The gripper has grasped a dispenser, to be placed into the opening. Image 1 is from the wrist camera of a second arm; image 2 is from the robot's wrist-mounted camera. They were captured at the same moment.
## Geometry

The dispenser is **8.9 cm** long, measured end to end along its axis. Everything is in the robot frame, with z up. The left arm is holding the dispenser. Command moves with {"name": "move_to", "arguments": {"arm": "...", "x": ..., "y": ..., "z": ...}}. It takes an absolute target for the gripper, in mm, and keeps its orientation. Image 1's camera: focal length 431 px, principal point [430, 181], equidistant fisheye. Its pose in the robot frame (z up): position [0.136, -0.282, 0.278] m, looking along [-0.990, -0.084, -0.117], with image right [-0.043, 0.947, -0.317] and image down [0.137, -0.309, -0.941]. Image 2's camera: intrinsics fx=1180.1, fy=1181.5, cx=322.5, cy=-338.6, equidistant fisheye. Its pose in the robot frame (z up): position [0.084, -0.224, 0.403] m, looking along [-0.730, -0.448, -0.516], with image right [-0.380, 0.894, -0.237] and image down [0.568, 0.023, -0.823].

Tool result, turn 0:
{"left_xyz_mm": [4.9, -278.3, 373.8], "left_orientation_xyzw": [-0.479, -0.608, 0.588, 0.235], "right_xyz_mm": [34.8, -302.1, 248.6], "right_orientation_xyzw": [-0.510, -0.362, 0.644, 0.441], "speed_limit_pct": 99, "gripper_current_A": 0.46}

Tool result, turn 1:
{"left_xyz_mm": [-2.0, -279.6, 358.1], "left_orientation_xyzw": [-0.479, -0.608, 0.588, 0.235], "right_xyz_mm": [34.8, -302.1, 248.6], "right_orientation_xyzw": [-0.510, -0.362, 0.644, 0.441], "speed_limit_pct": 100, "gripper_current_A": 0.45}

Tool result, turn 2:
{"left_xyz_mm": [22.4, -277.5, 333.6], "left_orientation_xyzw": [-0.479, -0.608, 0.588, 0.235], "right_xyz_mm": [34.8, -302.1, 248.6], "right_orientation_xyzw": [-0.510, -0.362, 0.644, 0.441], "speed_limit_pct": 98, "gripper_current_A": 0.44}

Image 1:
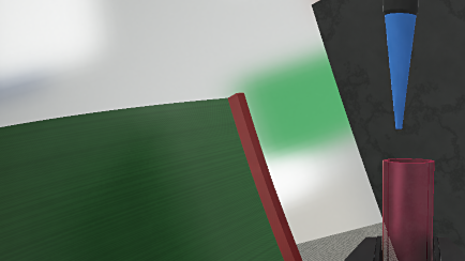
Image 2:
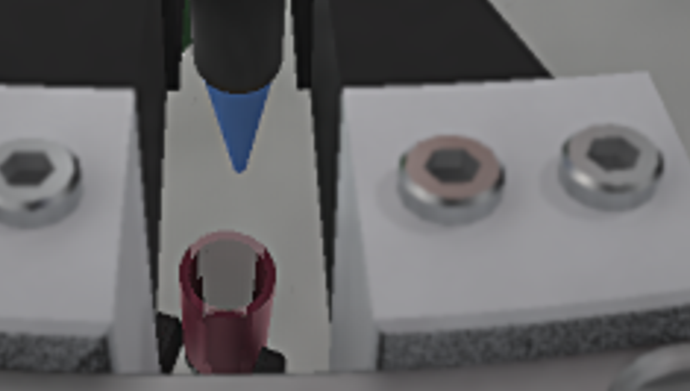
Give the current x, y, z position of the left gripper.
[22.4, -277.5, 333.6]
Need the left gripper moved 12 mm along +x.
{"name": "move_to", "arguments": {"arm": "left", "x": 34.4, "y": -277.5, "z": 333.6}}
